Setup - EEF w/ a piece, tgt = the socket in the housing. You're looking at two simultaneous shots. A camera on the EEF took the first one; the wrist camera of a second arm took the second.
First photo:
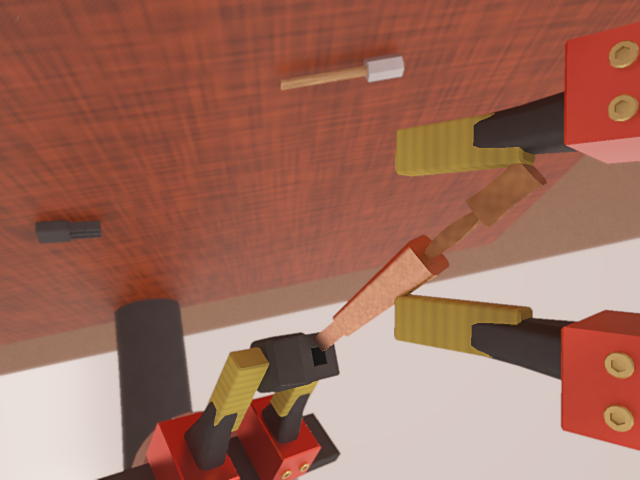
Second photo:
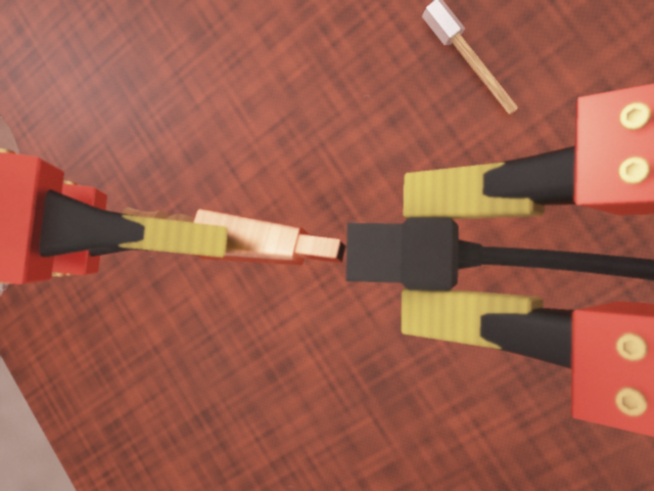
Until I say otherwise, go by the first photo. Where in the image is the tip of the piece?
[321, 342]

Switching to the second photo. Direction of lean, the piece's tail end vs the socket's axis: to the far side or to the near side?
Far side

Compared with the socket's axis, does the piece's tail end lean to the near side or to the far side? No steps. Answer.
Far side

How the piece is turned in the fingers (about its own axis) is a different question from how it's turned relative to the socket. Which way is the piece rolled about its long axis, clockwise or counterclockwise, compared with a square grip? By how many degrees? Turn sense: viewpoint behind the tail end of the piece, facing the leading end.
Counterclockwise, 13 deg

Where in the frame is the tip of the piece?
[341, 251]

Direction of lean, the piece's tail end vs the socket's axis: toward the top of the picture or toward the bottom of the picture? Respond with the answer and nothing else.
Up

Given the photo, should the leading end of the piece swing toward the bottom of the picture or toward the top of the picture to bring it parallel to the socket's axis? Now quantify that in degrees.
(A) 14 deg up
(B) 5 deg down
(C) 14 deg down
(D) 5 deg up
D

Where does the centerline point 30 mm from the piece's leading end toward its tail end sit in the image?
[238, 238]

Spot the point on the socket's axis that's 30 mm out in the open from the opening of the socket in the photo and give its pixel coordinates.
[220, 249]

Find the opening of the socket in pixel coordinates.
[347, 252]

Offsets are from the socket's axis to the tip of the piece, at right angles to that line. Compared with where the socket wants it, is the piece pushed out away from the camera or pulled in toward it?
Pushed out

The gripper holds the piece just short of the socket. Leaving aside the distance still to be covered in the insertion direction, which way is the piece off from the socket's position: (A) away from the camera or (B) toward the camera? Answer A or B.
A

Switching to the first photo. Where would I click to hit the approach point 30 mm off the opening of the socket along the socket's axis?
[401, 341]

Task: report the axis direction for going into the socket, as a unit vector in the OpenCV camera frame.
[-0.64, 0.28, 0.71]

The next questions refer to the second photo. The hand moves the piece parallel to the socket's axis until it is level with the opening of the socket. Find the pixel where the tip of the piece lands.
[348, 251]

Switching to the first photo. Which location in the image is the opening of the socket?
[319, 355]

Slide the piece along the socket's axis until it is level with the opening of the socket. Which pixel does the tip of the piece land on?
[317, 343]

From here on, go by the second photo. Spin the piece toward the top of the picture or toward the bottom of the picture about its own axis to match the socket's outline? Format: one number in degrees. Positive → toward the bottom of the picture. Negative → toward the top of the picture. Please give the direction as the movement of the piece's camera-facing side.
+17

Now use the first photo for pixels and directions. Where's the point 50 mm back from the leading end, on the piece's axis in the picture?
[455, 232]

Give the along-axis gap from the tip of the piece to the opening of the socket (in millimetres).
2 mm

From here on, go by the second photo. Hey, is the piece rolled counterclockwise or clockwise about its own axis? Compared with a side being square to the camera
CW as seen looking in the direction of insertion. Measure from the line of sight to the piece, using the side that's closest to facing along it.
Counterclockwise

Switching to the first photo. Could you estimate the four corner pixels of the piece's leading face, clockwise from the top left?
[312, 338], [320, 333], [330, 346], [322, 352]
